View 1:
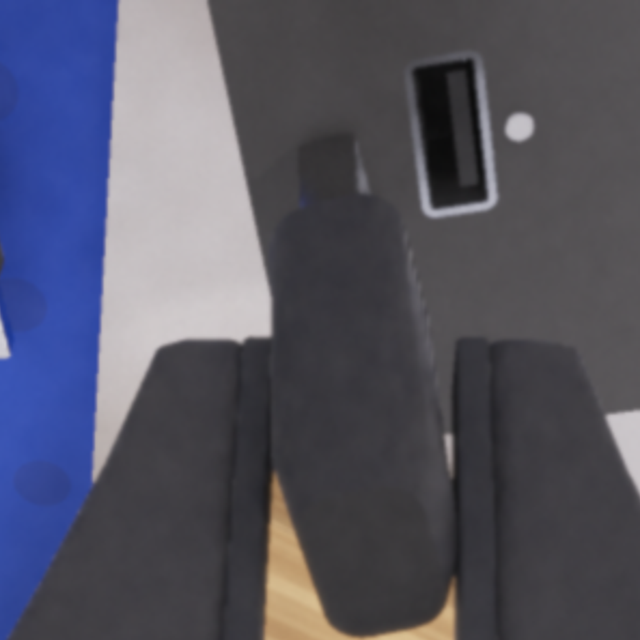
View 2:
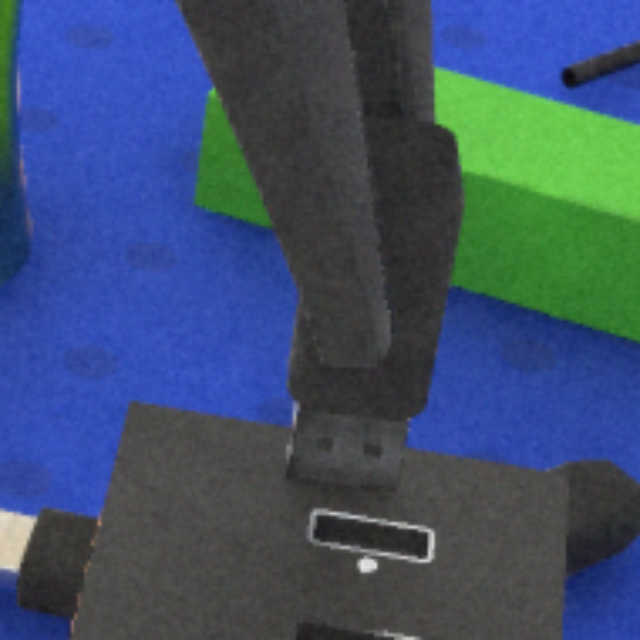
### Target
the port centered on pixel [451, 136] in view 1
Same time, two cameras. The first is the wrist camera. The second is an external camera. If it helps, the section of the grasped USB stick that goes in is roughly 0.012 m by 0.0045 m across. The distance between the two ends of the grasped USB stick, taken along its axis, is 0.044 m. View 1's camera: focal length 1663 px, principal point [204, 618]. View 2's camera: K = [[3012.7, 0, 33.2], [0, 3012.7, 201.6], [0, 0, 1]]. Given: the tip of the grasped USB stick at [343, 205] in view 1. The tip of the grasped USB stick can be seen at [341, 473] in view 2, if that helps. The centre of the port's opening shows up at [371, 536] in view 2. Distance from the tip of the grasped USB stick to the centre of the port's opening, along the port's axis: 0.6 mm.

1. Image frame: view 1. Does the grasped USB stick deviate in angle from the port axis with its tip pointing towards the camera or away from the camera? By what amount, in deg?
0°

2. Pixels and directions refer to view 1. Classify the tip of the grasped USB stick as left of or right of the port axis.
left

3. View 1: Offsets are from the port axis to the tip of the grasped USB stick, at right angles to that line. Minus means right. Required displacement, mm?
-9 mm

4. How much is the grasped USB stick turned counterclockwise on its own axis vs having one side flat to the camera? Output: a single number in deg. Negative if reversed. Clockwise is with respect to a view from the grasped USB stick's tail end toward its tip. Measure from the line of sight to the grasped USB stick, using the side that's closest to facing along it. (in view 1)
10

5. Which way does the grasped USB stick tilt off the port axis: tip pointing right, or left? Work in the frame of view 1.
left

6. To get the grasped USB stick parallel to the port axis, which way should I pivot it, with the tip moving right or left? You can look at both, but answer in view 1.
right

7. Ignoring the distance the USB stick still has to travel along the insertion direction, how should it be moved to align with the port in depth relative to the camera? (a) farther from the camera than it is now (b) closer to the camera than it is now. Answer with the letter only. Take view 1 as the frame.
b

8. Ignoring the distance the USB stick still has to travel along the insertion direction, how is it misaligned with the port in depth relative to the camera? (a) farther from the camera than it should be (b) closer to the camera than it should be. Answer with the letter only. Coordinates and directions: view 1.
a

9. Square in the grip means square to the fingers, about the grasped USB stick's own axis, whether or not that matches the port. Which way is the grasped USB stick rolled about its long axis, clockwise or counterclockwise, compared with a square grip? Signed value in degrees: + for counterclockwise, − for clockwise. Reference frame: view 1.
15

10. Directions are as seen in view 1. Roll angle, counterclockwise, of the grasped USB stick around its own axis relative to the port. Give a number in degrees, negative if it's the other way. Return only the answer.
5
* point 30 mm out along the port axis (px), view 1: [468, 355]
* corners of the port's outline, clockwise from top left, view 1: [410, 67], [474, 56], [490, 202], [430, 211]
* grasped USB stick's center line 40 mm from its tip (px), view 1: [369, 520]
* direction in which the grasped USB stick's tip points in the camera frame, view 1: [0.02, -0.67, 0.74]
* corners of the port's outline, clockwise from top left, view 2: [316, 512], [430, 532], [427, 560], [311, 540]
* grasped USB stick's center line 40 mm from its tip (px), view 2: [393, 176]
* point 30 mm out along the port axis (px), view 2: [412, 306]
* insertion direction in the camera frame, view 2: [-0.08, 0.83, 0.55]
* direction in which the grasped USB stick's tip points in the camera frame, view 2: [-0.07, 0.80, 0.59]
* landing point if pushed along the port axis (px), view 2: [340, 477]
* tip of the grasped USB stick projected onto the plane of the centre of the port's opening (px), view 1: [343, 201]

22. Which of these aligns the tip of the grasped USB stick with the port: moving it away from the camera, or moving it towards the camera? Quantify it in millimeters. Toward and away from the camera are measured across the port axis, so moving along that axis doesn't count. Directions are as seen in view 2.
towards, 9 mm

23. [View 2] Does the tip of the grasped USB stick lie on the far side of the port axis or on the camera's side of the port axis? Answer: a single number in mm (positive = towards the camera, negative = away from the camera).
-9
